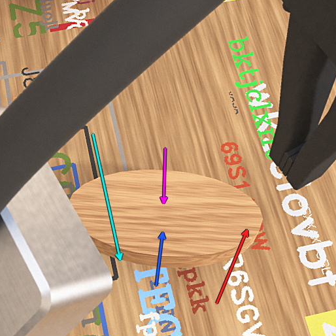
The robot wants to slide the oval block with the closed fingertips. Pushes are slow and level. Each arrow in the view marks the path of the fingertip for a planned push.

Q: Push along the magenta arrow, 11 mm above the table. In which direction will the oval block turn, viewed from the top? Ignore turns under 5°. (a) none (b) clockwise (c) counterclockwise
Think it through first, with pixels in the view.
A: The push goes from (165, 148) to (163, 202).
In the view, it goes mostly down.
The center of mass is at (164, 218).
The push's line passes through the center of mass.
Pushing down, through the center of mass, slides it with almost no turn.
Answer: a
